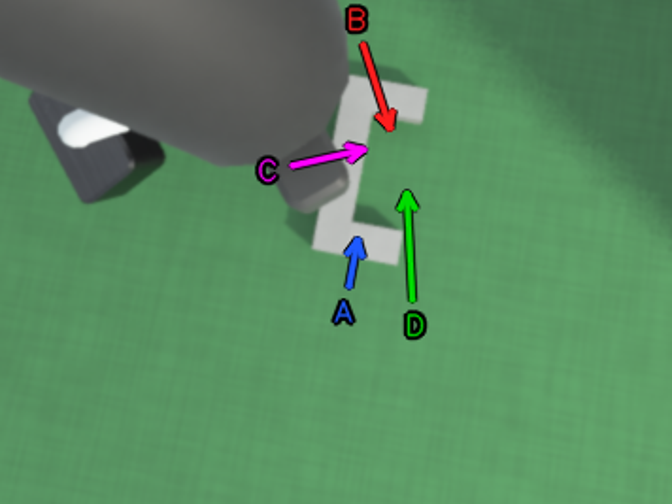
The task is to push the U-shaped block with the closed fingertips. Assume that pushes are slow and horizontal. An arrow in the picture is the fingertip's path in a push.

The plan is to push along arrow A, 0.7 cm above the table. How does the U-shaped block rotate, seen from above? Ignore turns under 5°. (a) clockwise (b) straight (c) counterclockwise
b
